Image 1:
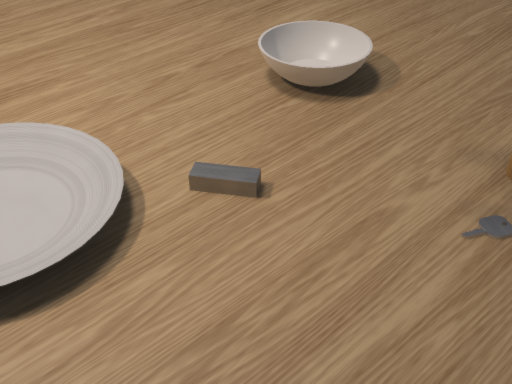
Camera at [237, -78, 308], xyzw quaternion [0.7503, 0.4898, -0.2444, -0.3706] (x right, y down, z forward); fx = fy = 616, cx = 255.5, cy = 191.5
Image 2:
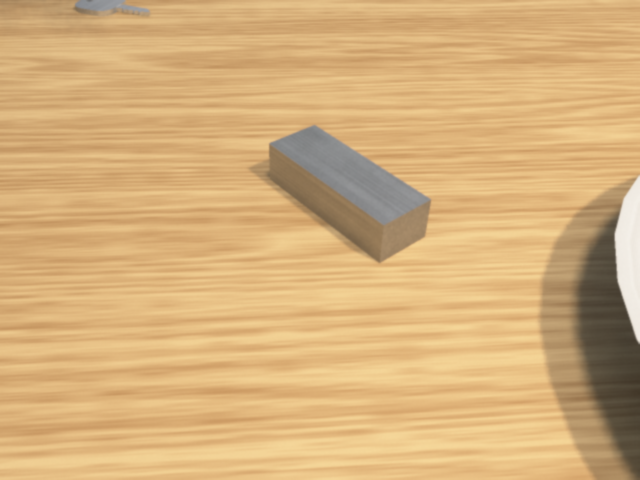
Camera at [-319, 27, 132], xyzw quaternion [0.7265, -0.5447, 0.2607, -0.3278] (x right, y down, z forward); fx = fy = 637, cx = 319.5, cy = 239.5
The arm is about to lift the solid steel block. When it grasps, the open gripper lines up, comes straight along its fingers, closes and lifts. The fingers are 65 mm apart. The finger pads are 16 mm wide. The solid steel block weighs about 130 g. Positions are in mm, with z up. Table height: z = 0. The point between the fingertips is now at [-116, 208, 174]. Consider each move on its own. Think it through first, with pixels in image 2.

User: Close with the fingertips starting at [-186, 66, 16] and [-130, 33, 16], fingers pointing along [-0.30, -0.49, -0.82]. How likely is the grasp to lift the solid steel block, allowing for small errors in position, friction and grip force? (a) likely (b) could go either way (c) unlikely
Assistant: Open fingertips: [303, 230] and [446, 149]
Their height above the table: 16 mm
Way in: clear.
The fingers overlap it by 5 mm from their tips.
Width at the pads: 19 mm
Once gripped, the pads press on it head-on.
Weight: about 130 g
Center of mass: [344, 188]
The pads can hold that.
Answer: a

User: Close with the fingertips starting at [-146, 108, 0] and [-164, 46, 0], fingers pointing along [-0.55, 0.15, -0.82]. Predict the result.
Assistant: Open fingertips: [223, 176] and [385, 240]
Their height above the table: 0 mm
Way in: a finger hits the solid steel block at [407, 184].
Answer: A finger hits the solid steel block on the way in.

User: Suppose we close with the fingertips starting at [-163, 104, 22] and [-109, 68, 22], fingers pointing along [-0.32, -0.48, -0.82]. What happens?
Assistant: Open fingertips: [210, 149] and [359, 89]
Their height above the table: 22 mm
Way in: clear.
Between the pads: nothing. They close 5 mm short of it.
Answer: The fingers miss it, and close on air.

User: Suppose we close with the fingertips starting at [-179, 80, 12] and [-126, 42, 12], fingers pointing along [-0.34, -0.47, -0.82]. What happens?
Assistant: Open fingertips: [268, 219] and [420, 149]
Their height above the table: 12 mm
Way in: clear.
The fingers overlap it by 10 mm from their tips.
Width at the pads: 20 mm
Once gripped, the pads press on it head-on.
Weight: about 130 g
Center of mass: [344, 188]
The pads can hold that.
Answer: It's held firmly, and lifts cleanly.

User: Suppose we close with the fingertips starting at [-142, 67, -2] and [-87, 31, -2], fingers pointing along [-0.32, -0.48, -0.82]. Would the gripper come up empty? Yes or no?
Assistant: Open fingertips: [338, 193] and [457, 133]
Their height above the table: -2 mm
Way in: a finger hits the solid steel block at [284, 139].
Answer: Yes
